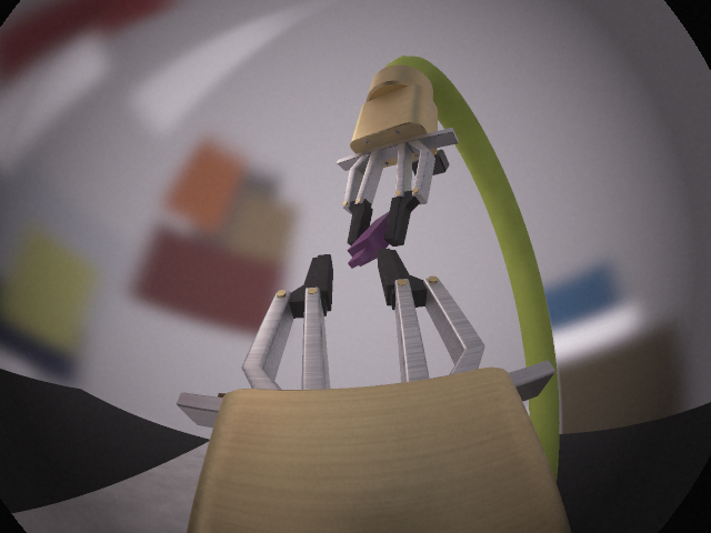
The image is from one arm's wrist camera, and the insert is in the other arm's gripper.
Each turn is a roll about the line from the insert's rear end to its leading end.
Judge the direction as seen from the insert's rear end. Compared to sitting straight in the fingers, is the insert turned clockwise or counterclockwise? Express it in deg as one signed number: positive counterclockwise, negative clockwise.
-21
